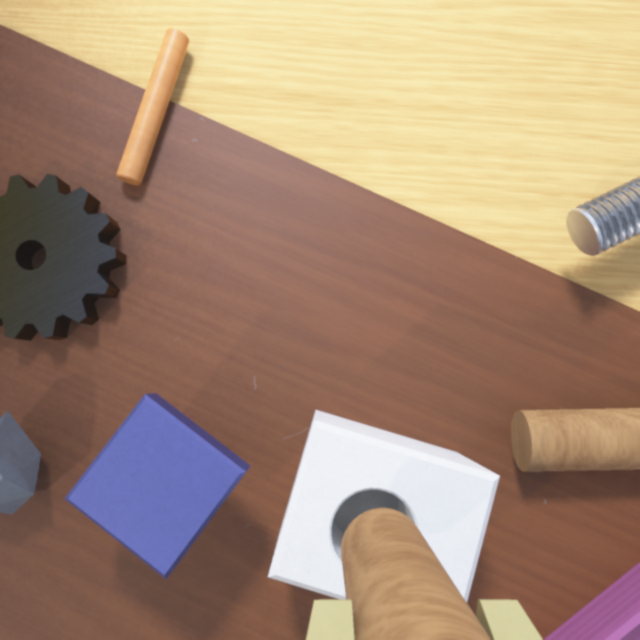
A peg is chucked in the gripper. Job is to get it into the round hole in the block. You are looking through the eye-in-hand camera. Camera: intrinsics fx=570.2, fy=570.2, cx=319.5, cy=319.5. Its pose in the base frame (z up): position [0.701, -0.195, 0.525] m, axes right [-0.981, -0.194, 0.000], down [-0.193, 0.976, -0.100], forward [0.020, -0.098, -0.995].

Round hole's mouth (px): (373, 533)
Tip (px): (382, 551)
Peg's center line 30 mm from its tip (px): (403, 607)
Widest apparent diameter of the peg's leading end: 87 px
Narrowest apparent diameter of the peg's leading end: 84 px
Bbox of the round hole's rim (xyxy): [331, 490, 416, 577]
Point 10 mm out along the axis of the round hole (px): (378, 546)
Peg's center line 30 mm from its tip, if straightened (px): (403, 607)
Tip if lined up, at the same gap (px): (379, 549)
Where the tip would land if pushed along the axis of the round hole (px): (377, 535)
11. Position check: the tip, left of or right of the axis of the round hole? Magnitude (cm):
Right, 0.1 cm
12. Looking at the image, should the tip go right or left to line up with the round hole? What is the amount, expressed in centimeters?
Left, 0.1 cm
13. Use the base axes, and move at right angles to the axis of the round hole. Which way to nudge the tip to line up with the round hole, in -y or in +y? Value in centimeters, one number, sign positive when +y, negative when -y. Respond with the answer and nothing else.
0.0
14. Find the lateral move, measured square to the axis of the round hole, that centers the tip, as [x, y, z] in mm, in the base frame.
[0.8, -0.2, 0.0]
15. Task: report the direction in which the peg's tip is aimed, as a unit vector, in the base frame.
[0.00, 0.00, -1.00]
